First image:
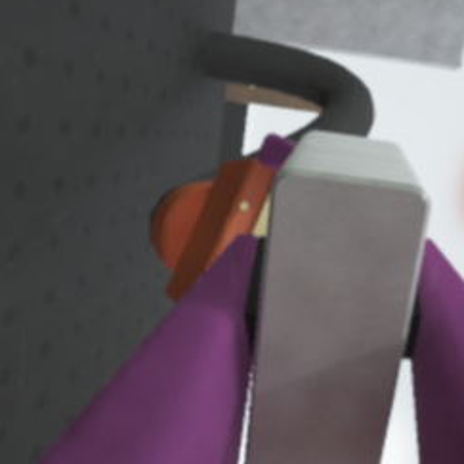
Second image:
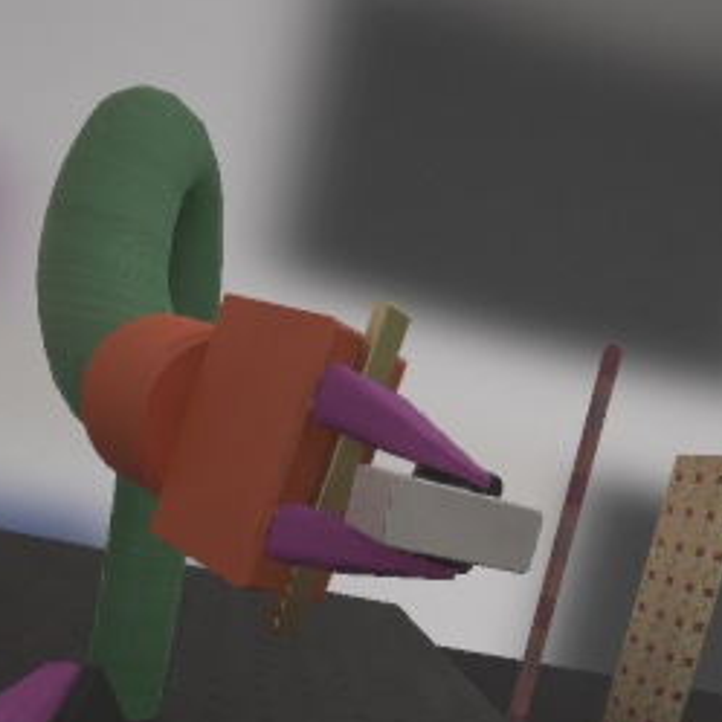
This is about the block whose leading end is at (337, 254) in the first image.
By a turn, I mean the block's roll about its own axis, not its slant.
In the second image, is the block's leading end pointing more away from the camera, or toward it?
toward

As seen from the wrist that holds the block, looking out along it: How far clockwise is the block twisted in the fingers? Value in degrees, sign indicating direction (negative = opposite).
+6
